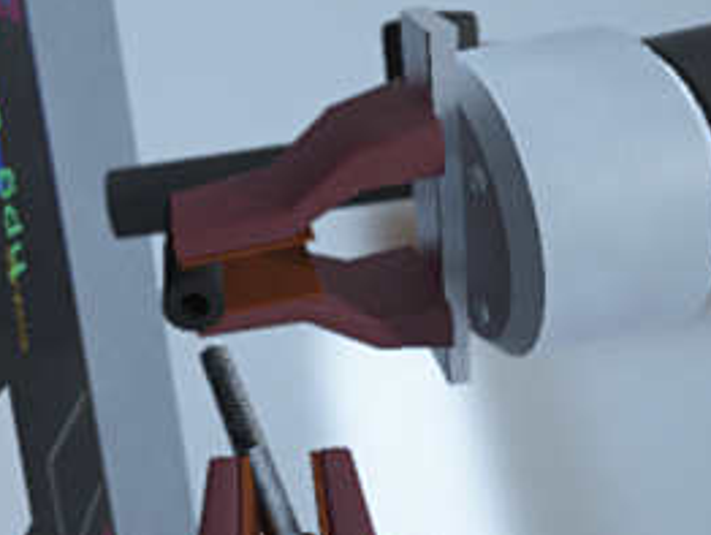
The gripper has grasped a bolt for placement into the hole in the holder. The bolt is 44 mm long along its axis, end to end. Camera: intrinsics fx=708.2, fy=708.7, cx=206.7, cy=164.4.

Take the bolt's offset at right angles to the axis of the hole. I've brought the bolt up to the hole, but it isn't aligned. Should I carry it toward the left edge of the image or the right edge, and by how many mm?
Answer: The left edge, 3.5 mm
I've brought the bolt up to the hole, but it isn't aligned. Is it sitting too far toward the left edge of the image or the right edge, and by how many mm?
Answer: The right edge, 3.5 mm
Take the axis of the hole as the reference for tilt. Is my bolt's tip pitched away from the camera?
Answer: No.
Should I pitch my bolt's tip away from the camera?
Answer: Yes.
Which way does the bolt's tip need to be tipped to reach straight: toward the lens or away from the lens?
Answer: Away from the lens, by 10°.
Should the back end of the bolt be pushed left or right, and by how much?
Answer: Left, 14°
